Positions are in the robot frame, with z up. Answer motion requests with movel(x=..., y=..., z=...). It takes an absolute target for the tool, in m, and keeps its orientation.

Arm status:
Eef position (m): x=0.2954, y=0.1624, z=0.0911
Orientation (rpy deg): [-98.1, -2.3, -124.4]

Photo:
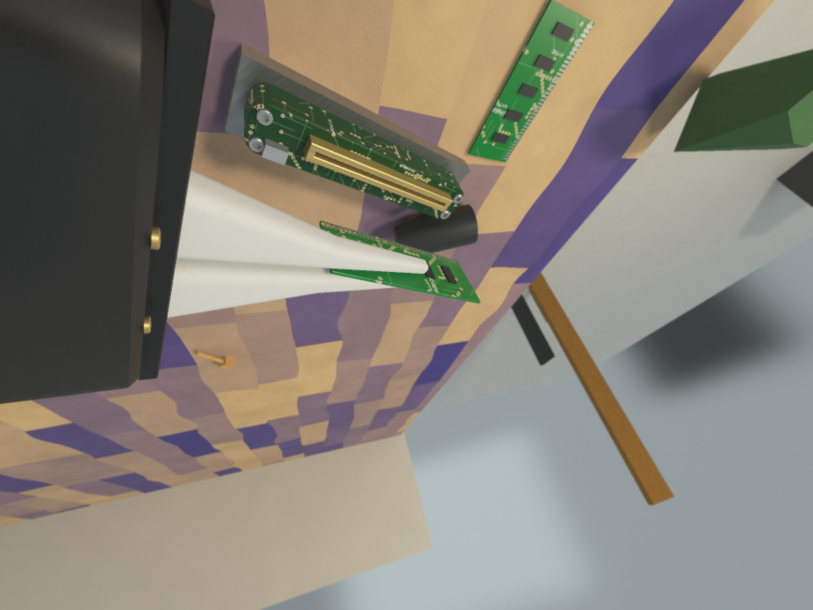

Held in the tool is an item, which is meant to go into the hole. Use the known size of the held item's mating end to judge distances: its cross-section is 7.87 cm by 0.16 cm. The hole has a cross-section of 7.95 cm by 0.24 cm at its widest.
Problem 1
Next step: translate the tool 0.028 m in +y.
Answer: movel(x=0.2954, y=0.1904, z=0.0911)

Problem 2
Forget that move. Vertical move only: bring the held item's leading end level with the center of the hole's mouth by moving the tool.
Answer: movel(x=0.2954, y=0.1624, z=0.0555)
